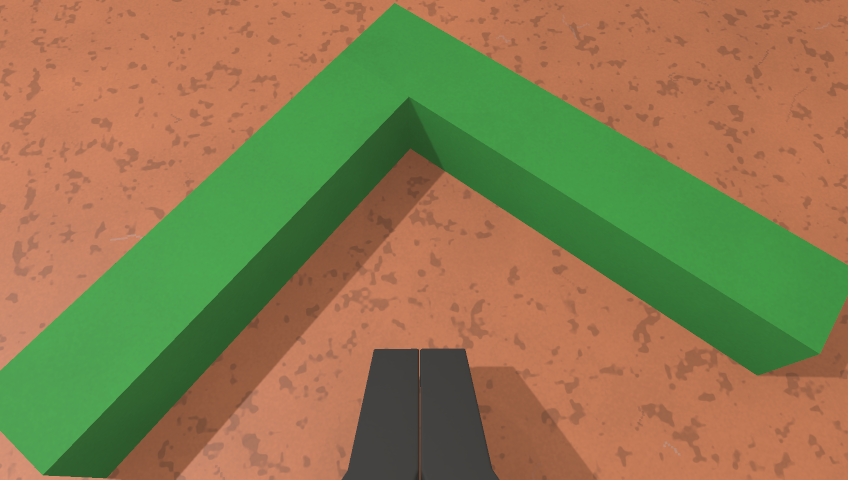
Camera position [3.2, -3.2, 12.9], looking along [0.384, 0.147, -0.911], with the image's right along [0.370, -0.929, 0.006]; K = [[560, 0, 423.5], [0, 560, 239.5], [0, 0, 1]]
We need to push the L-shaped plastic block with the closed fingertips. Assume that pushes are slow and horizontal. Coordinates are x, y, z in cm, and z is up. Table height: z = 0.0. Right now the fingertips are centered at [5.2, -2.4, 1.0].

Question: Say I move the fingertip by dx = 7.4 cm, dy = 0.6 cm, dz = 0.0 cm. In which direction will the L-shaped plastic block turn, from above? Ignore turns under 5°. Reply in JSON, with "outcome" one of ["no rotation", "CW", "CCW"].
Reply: {"outcome": "CCW"}

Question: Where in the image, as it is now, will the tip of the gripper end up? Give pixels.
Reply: [503, 104]
